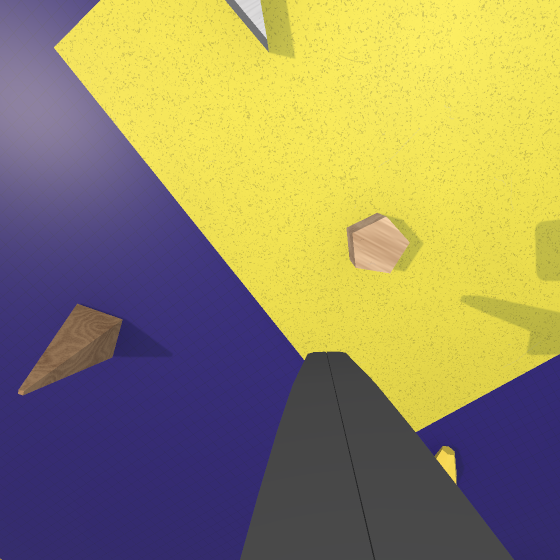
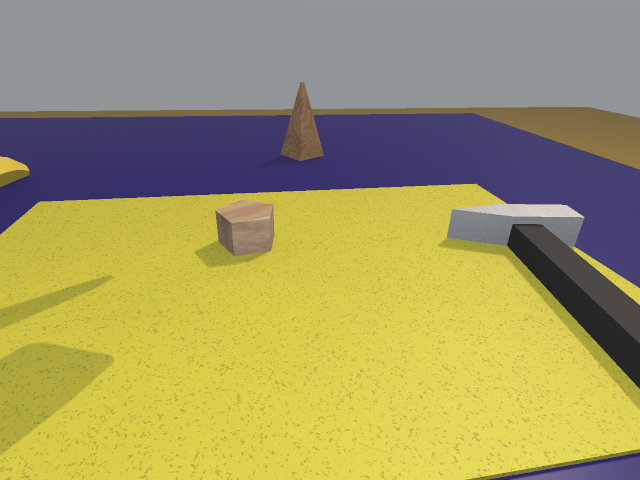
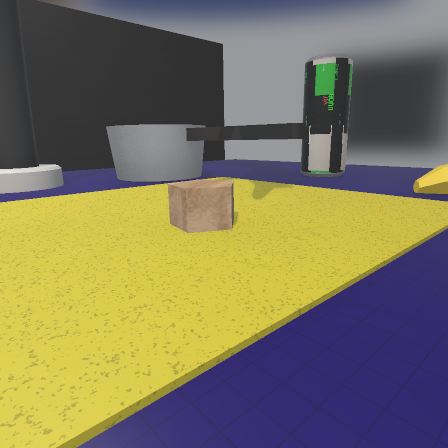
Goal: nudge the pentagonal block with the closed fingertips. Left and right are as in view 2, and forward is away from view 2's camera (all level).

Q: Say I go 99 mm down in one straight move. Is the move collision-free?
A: Yes
